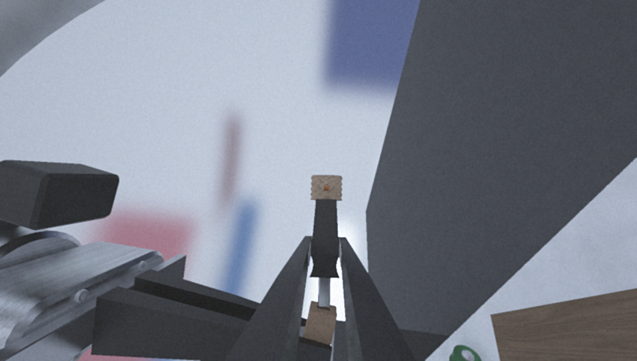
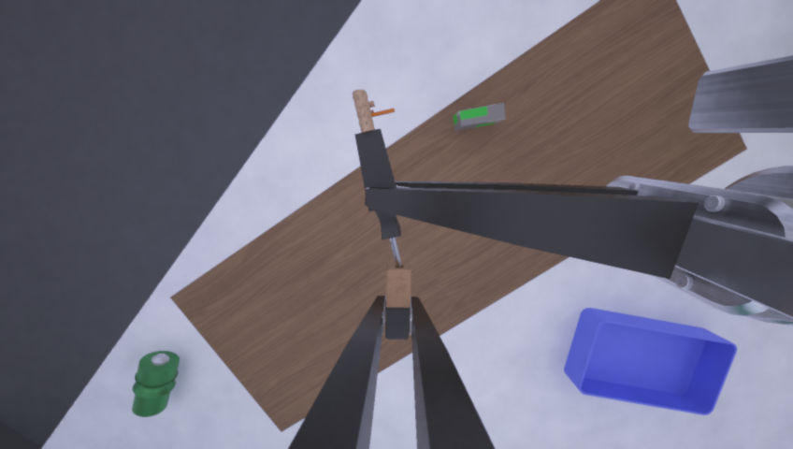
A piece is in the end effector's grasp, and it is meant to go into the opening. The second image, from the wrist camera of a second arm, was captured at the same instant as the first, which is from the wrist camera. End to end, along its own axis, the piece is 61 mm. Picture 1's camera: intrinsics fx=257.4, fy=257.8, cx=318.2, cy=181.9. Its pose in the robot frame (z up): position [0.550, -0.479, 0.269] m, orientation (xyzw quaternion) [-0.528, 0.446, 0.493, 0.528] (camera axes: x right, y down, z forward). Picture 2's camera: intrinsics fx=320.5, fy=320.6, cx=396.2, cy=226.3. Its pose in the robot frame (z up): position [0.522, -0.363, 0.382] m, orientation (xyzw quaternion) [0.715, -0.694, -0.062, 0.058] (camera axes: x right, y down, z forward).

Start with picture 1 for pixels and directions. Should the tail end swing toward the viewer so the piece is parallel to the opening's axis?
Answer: yes

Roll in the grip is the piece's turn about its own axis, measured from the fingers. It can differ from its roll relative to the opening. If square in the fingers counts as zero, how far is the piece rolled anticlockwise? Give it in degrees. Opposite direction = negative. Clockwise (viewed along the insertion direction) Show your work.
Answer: Across its tip, its midline runs from x=317, y=305 to x=330, y=306
Square in the fingers, that would run from x=317, y=305 to x=330, y=306
So it's rolled about 0°
Answer: 0

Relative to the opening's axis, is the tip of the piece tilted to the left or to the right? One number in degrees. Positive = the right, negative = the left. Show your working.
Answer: Tip at x=323, y=305
50 mm back along its center line: x=326, y=197
If it were straight, that would be at x=346, y=199
The difference has a component of 21.4 px to the left
At about 2.12 px/mm, that's 21.4 / 2.12 = 10.1 mm
Its tail end leans asin(10.1 / 50) = 12° that way, so its tip points to the right
Answer: 12
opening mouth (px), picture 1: x=323, y=307
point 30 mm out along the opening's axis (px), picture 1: x=337, y=244
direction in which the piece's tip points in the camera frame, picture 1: [-0.03, 0.98, -0.19]
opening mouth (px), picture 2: x=398, y=266
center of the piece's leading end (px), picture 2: x=398, y=264
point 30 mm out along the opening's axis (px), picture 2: x=401, y=185
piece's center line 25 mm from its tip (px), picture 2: x=384, y=200
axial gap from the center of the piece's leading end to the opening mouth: 0.7 mm
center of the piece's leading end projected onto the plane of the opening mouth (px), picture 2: x=398, y=266
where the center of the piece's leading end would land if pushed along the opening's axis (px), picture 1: x=323, y=307
